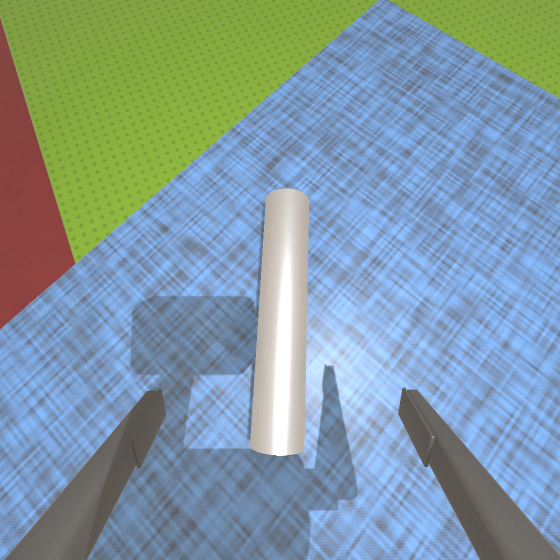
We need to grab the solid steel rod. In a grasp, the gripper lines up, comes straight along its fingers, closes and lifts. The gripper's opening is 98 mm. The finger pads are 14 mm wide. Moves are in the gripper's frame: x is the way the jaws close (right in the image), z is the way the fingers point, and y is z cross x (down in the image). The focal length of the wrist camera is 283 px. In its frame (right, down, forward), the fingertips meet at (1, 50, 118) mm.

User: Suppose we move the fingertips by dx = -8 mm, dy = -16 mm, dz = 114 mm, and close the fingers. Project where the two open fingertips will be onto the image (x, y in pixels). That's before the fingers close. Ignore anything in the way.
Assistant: (208, 276) and (334, 276)

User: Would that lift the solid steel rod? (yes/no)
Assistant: no

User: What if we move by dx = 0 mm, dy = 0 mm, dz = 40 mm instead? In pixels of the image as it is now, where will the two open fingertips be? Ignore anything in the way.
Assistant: (192, 347) and (371, 346)

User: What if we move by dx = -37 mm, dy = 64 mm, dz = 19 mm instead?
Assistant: (126, 467) and (303, 467)

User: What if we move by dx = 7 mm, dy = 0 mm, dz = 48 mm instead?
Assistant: (208, 340) and (379, 339)

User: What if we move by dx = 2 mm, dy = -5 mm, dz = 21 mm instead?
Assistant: (182, 360) and (387, 359)

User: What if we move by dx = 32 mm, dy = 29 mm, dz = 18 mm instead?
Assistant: (248, 419) and (440, 419)

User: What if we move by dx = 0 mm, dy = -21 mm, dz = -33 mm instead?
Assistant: (108, 426) and (456, 425)

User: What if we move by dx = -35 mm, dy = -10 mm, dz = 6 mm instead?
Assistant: (83, 371) and (314, 370)

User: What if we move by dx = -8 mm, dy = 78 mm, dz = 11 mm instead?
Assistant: (178, 500) and (358, 500)
